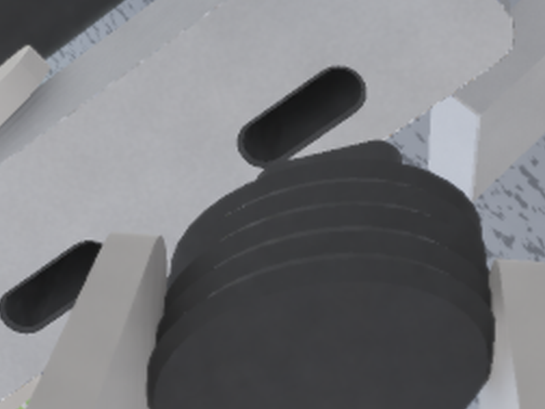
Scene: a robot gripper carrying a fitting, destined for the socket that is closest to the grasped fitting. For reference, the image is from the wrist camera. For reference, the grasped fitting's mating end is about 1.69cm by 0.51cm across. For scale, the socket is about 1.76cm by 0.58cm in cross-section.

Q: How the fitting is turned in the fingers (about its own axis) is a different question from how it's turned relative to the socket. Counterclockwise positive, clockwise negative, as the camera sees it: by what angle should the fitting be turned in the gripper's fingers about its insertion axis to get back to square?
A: -18°
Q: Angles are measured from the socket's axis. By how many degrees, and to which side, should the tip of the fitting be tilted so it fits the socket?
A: 2° to the right
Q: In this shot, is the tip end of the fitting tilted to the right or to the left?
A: It's tilted to the left.
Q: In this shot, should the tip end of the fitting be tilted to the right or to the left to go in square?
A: It should be tilted to the right.
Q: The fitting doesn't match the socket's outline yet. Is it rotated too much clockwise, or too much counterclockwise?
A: It's rotated too much clockwise.
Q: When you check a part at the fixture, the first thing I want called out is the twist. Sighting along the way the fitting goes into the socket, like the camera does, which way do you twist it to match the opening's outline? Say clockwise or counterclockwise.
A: counterclockwise
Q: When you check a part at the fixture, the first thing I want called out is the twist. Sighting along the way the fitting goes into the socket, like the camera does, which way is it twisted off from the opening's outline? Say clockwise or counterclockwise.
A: clockwise
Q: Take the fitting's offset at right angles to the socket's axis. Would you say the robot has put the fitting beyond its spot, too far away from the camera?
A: No
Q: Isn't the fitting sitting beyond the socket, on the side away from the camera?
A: No
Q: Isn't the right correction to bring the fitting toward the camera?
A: No
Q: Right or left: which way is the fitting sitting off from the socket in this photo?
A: right
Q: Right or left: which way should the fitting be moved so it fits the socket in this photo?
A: left
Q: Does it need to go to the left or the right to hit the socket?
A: left
